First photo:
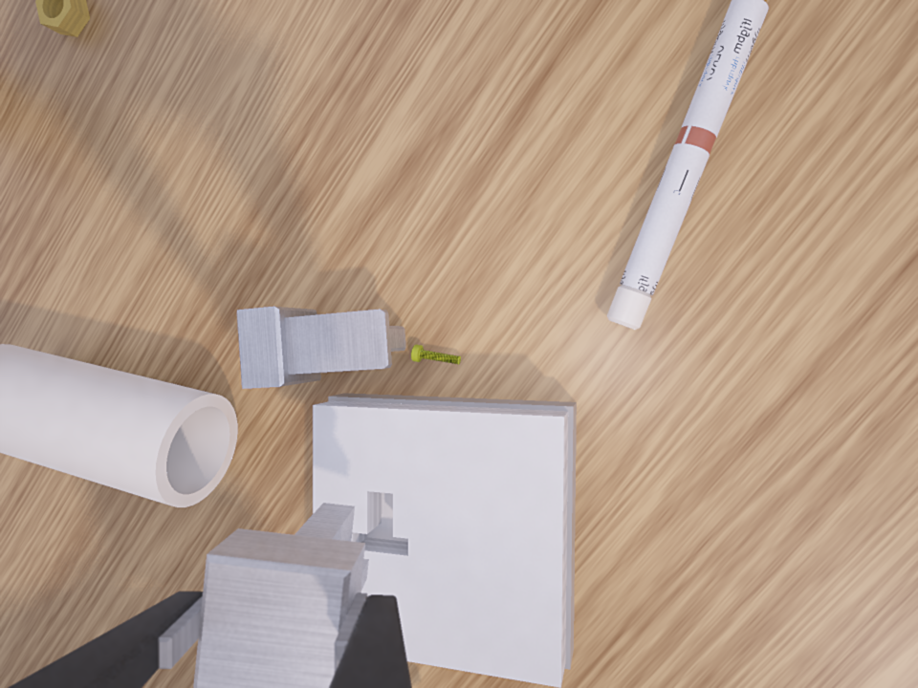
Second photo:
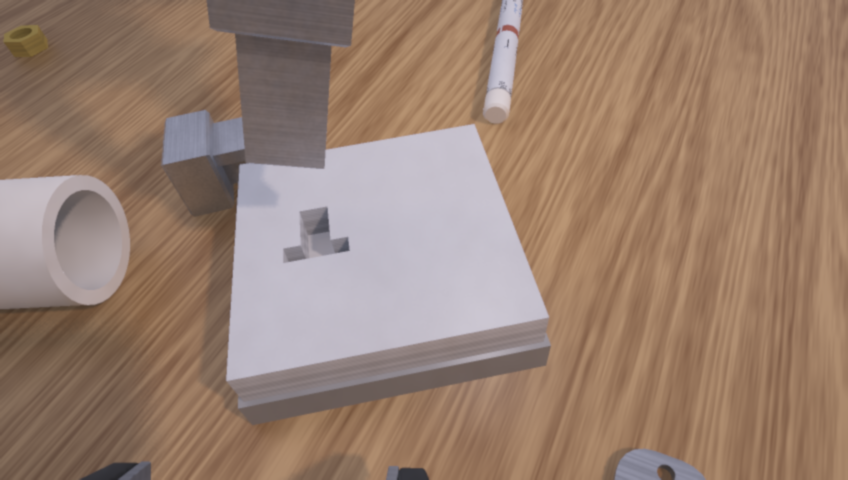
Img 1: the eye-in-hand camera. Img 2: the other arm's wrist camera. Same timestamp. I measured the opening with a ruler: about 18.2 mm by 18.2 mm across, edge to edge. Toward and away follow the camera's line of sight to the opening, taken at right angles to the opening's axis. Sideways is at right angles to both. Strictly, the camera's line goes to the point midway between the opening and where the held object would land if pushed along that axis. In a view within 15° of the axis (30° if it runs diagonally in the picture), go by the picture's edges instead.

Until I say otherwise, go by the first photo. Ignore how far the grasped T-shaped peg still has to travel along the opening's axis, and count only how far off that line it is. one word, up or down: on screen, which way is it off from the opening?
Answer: up
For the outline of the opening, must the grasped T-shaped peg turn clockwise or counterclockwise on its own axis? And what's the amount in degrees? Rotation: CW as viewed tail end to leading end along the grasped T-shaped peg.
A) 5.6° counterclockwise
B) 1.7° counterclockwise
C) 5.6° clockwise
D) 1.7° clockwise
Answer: A
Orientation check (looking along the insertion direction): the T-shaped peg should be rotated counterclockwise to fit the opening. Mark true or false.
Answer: True
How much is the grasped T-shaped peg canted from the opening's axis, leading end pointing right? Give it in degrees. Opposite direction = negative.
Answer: -14.7
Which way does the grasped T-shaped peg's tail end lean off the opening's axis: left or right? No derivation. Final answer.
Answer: right
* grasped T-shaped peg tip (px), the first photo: (336, 538)
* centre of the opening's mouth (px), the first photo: (379, 522)
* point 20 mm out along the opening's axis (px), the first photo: (349, 545)
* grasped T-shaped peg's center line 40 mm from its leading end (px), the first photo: (287, 611)
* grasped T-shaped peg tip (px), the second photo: (288, 145)
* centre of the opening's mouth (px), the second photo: (314, 232)
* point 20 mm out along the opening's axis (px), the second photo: (296, 181)
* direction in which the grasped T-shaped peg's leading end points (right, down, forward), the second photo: [-0.18, 0.66, 0.73]
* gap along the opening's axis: 27.8 mm
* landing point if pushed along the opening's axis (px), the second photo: (314, 219)
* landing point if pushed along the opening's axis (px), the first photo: (380, 506)
